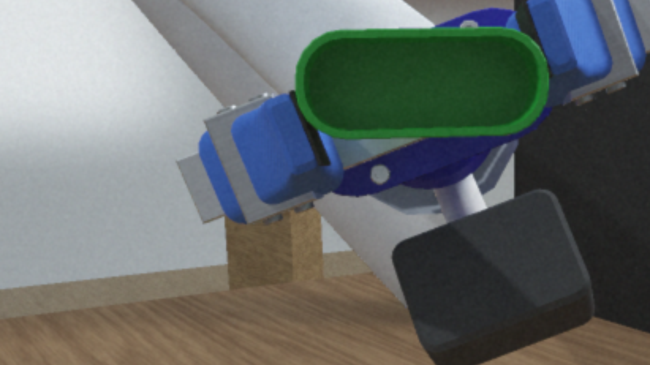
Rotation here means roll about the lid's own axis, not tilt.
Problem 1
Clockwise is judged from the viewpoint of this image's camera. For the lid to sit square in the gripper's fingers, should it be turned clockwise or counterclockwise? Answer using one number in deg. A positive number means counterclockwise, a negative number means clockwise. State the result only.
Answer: 19.3
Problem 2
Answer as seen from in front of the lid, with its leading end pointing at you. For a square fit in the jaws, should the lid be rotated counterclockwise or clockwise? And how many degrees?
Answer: Counterclockwise, 19.3°
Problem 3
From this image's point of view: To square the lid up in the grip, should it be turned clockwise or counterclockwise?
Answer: Counterclockwise
